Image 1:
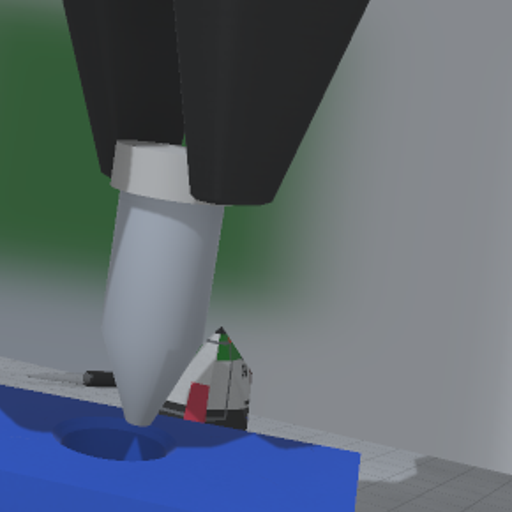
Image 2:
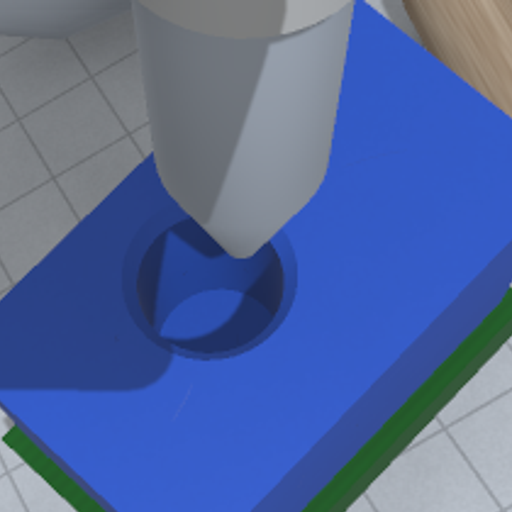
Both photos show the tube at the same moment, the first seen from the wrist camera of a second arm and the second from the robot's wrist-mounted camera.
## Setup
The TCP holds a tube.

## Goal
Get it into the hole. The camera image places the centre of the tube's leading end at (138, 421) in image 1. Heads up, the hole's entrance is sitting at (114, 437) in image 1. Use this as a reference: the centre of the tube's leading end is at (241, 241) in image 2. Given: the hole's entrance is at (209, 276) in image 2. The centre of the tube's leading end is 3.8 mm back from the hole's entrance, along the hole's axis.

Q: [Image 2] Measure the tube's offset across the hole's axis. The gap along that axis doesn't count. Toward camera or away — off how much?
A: 1.5 mm away from the camera.
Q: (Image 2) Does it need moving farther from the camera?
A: No.
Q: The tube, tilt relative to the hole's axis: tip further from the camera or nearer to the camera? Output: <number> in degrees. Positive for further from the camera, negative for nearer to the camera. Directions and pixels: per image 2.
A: -2
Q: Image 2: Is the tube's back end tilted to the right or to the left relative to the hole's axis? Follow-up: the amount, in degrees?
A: right, 2°
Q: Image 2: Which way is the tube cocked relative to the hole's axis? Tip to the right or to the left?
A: left
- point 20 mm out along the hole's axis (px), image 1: (126, 315)
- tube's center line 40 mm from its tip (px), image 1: (176, 171)
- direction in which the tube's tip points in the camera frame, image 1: [-0.14, 0.98, 0.13]
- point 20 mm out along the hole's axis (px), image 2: (192, 160)
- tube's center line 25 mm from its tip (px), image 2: (242, 54)
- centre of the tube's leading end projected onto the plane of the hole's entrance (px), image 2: (242, 260)
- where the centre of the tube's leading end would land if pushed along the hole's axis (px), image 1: (135, 445)
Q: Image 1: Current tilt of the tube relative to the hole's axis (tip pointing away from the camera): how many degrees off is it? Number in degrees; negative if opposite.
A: +1
